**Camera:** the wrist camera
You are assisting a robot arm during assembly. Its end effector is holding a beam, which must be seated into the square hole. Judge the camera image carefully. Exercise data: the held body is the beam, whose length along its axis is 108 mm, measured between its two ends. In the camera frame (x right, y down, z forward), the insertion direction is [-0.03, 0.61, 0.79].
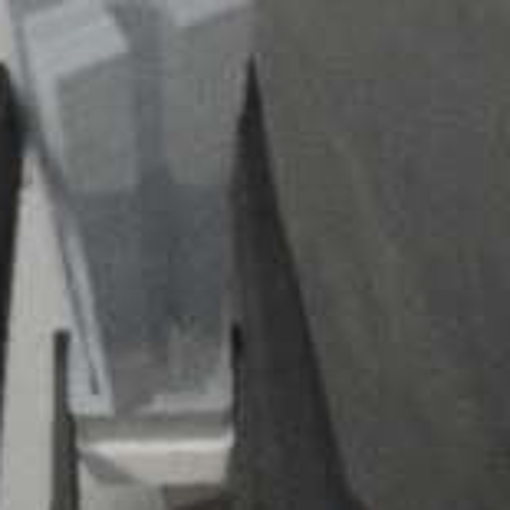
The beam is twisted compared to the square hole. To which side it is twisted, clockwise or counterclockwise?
Counterclockwise
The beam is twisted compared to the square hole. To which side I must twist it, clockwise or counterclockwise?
Clockwise
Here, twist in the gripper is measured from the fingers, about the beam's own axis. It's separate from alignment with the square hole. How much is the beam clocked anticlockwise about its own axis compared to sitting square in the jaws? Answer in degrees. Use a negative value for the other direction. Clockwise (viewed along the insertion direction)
24.8
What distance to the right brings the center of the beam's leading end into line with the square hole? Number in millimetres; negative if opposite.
1.5
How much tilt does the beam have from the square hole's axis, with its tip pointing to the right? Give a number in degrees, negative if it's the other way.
0.1
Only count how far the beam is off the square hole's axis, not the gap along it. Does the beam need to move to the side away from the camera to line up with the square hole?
Yes
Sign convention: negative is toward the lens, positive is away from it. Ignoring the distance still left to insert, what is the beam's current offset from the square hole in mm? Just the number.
-4.4
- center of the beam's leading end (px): (142, 349)
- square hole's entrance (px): (149, 337)
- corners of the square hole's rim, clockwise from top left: (90, 285), (205, 282), (211, 391), (90, 394)
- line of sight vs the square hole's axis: 20.0°
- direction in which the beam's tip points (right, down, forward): [-0.03, 0.62, 0.79]
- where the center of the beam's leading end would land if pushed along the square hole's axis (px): (143, 360)
